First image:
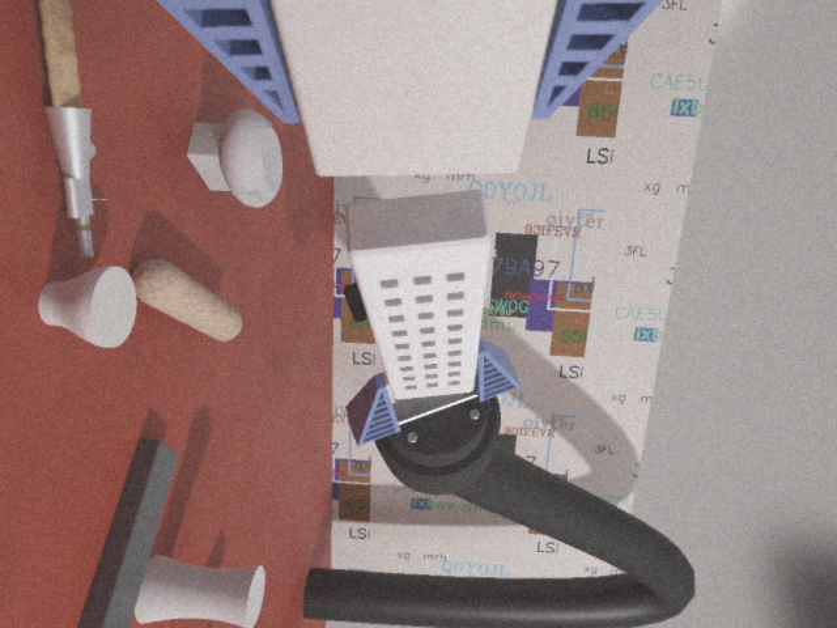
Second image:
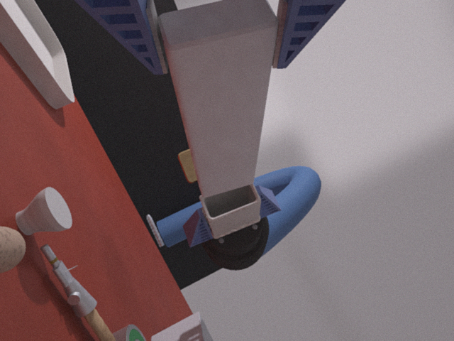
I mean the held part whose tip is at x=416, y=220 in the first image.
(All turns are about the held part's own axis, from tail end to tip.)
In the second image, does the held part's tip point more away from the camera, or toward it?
away

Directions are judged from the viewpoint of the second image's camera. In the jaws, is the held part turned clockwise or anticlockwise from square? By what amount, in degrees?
15° anticlockwise

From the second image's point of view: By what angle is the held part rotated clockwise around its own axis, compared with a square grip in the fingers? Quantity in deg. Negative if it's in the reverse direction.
-15
